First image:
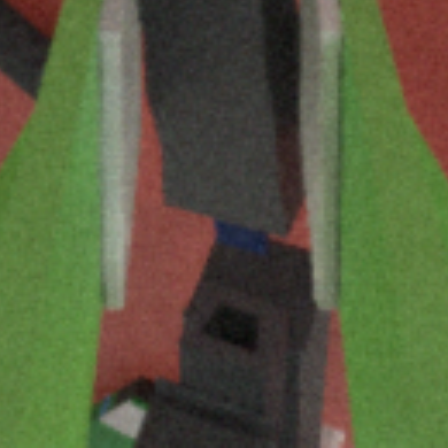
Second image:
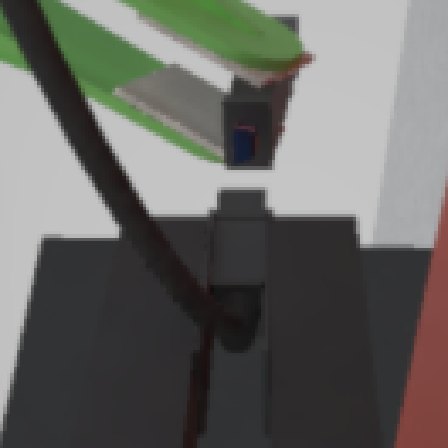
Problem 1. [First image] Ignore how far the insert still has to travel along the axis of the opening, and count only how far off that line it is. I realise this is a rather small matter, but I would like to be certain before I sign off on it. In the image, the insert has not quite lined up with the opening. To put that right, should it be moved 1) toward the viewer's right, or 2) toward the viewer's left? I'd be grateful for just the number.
2

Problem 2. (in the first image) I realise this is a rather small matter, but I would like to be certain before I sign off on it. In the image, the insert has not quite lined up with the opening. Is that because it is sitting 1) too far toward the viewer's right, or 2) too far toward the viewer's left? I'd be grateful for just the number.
1

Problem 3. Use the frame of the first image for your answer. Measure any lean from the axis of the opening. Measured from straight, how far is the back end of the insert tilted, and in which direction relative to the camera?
7.3°, away from the camera

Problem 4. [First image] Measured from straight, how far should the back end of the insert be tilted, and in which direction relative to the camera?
7.3°, toward the camera

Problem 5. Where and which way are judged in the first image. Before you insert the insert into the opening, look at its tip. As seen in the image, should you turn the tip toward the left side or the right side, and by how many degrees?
The left side, 5.4 degrees

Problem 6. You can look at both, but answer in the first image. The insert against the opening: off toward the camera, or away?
toward the camera

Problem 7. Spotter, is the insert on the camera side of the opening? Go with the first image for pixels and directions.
Yes

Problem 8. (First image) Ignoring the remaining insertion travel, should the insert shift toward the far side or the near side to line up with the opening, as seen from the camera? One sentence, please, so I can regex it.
It should shift toward the far side.
